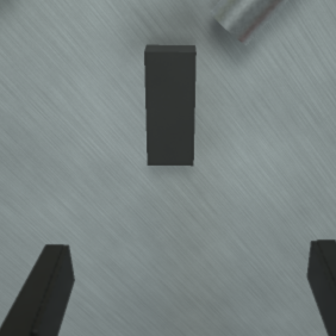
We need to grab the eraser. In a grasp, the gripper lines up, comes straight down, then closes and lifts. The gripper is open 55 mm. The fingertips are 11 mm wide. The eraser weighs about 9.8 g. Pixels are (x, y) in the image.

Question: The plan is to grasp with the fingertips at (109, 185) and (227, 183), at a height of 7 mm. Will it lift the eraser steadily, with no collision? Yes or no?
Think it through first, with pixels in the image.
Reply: Way in: clear.
Between the pads: nothing. They close 7 mm to the side of it.
Answer: No
